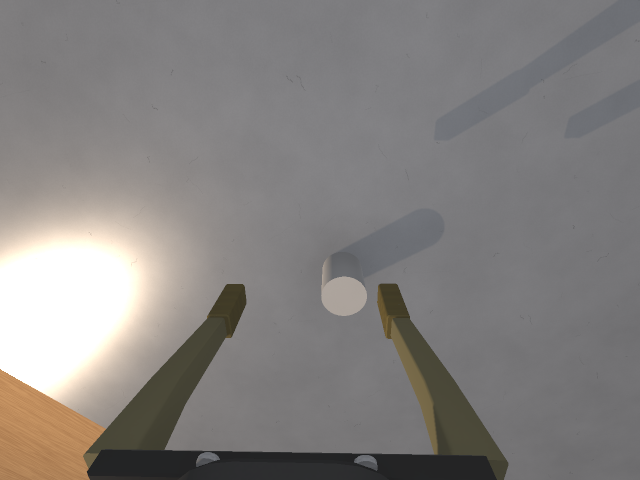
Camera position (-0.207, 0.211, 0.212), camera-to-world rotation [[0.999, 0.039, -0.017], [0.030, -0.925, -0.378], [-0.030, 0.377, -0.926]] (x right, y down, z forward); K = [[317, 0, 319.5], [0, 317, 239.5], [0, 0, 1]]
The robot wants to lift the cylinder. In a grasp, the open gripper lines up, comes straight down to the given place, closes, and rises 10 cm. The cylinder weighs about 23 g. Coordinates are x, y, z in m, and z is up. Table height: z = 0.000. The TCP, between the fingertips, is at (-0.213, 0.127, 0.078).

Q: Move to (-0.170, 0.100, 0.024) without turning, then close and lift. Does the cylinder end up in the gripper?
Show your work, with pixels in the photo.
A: Open fingertips: (330, 288) and (426, 288)
Their height above the table: 0.024 m
Way in: a finger hits the cylinder at (328, 306).
Answer: No

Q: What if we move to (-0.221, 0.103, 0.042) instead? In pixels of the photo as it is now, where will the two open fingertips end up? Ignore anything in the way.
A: (249, 295) and (353, 295)

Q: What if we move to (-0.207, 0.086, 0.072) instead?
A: (263, 352) and (380, 352)

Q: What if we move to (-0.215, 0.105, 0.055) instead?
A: (254, 306) and (364, 306)

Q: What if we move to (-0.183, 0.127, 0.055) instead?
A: (308, 274) and (425, 274)

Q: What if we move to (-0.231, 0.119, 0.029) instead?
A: (237, 262) and (337, 262)

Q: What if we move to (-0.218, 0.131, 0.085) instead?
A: (231, 295) and (369, 294)

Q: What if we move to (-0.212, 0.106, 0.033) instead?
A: (265, 284) and (365, 284)
